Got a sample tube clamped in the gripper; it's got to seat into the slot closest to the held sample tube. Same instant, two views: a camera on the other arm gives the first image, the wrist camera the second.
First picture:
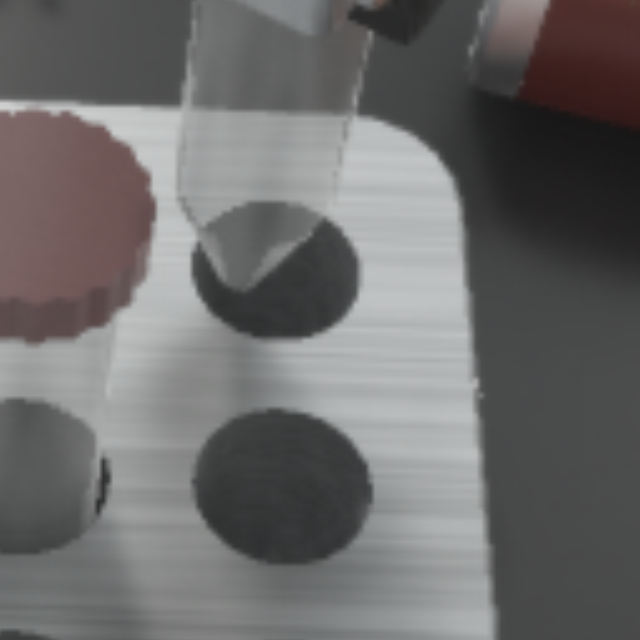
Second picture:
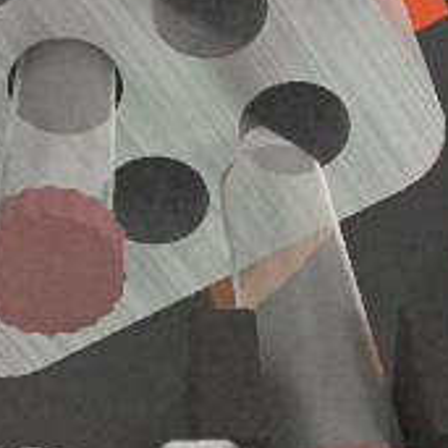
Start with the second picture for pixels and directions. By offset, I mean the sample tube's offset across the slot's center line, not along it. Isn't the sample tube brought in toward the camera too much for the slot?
Yes
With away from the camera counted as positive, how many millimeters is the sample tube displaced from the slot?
-2.2 mm
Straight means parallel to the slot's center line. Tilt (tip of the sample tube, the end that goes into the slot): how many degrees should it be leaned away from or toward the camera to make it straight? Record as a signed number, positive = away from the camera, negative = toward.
-1.8°
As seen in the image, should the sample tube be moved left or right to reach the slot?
Right
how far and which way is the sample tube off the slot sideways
4.9 mm left
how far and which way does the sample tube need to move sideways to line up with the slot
4.9 mm right
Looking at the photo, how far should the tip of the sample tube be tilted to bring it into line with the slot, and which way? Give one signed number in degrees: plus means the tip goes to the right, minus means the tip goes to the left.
3.0°
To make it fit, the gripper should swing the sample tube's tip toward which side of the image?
Right
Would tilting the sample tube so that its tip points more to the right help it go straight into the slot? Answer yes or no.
yes
